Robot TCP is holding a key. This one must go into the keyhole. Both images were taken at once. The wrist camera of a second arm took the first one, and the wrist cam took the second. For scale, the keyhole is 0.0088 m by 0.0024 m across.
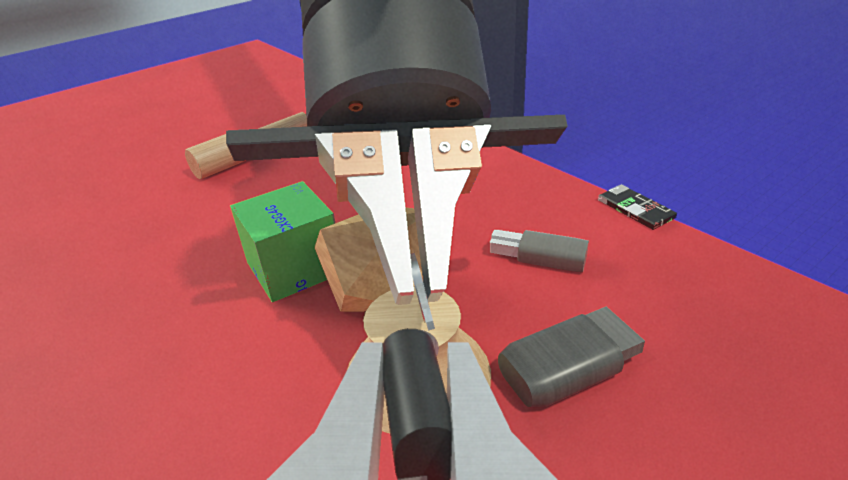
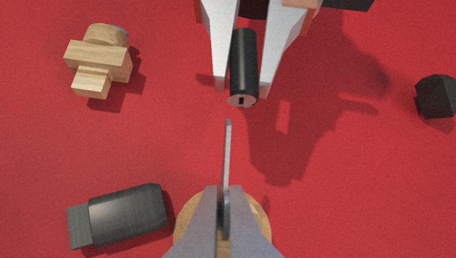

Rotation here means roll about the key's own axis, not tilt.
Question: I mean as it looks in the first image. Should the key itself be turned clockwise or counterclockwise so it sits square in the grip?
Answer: clockwise
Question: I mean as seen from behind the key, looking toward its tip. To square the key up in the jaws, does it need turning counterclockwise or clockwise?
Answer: counterclockwise
